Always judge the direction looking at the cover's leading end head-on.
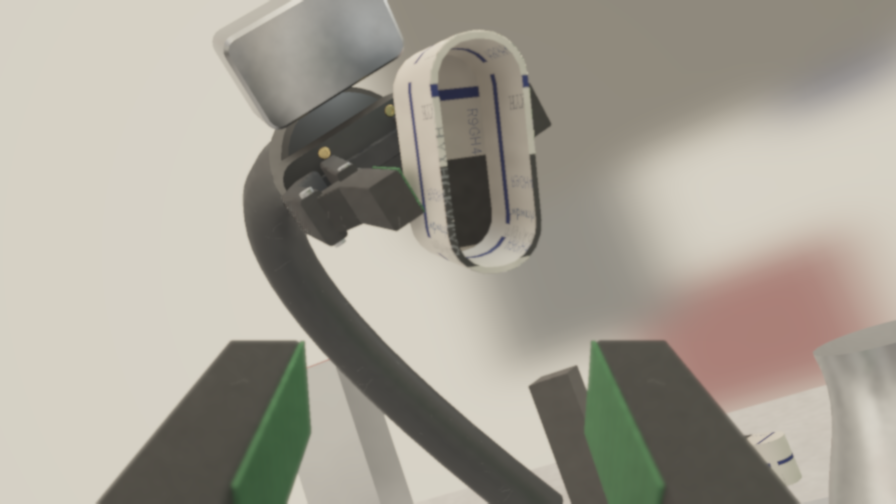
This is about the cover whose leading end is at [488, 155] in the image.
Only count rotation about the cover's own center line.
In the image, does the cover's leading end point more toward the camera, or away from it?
Toward
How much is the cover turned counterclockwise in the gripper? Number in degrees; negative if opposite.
-25
